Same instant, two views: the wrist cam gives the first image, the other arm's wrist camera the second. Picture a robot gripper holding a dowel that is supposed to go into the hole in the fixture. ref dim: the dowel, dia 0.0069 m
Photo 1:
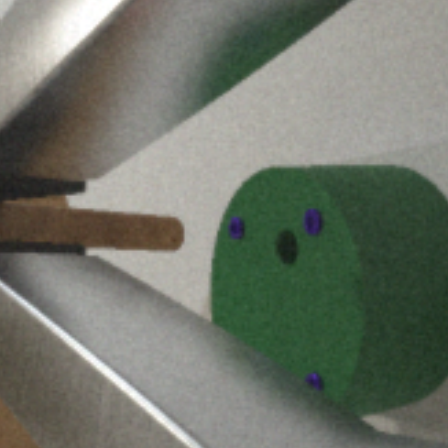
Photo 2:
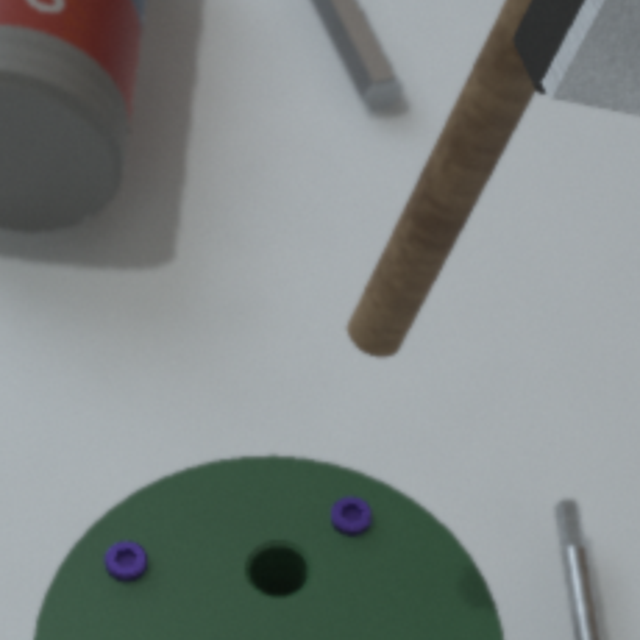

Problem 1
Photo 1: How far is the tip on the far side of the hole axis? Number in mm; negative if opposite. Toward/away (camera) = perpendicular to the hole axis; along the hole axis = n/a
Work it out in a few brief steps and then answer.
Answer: Photo 1: tip at [174, 234], hole at [286, 248]
Photo 2: tip at [370, 341], hole at [278, 569]
Let g be the gap along the axis, d the offset away from photo 1's camera, and s the offset downward in photo 1
s ≈ -4.6 mm
In photo 1 it looks 23.1 mm out along the axis: 0.76 g + 0.65 d + 0.01 s = 23.1
In photo 2 it looks 10.3 mm across the axis (right is positive): -0.96 d + 0.27 s = 10.3
Solving: g = 40.7 mm, d = -12.0 mm
So: -12.0
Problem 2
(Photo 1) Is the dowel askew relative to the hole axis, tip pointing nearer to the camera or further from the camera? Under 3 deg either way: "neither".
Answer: further
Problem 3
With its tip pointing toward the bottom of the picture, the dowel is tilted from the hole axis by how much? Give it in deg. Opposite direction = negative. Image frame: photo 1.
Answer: 4
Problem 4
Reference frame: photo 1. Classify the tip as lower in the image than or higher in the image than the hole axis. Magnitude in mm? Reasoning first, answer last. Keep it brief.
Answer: Tip at [174, 234], hole at [286, 248]
Gap along the axis ≈ 40.5 mm
Pushed straight in, it lands at [316, 225]
Its miss has a component of 20.5 px toward the top of the picture
Scale that way ≈ 4.49 px/mm
Offset = 20.5 / 4.49 = 4.6 mm
So: higher, 4.6 mm
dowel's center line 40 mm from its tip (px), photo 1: [24, 224]
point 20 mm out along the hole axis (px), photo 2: [280, 489]
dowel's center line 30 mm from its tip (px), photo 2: [472, 140]
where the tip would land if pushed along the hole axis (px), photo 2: [354, 523]
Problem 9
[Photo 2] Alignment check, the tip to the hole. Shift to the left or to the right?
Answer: left
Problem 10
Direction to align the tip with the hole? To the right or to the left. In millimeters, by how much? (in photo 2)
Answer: left, 10.0 mm
